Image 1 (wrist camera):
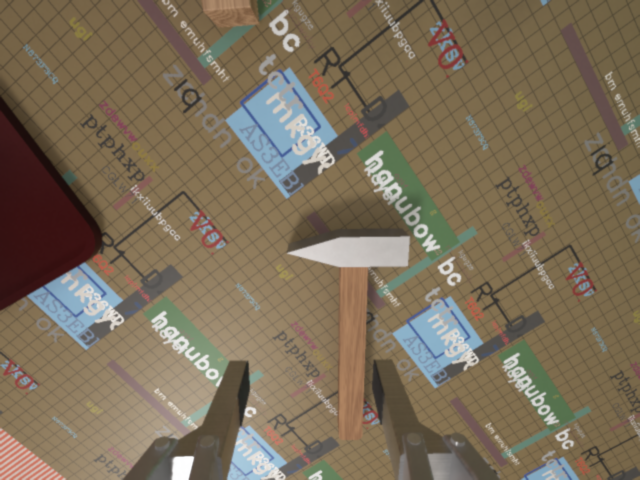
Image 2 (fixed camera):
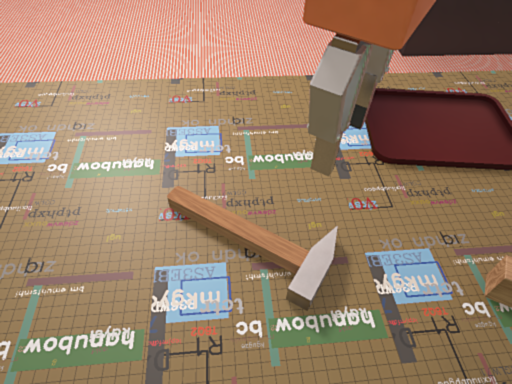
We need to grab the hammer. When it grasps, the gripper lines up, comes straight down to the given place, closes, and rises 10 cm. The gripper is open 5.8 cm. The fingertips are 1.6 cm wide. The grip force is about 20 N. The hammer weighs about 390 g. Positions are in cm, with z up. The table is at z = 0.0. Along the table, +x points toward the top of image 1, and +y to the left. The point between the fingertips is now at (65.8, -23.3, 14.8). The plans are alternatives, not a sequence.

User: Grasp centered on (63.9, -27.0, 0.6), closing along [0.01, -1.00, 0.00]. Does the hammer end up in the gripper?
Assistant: Yes.

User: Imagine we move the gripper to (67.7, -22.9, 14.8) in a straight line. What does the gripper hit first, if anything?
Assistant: Nothing

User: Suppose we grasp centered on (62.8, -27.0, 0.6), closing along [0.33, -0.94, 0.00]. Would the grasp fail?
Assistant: No

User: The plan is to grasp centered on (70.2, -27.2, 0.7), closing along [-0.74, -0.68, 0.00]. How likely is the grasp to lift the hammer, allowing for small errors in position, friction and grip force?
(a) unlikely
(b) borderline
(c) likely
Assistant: a

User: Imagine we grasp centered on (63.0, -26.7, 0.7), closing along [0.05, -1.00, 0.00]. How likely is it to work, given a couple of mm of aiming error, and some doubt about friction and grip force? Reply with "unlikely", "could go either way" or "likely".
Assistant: likely

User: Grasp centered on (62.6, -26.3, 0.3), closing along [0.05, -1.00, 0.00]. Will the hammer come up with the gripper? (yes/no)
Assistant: yes
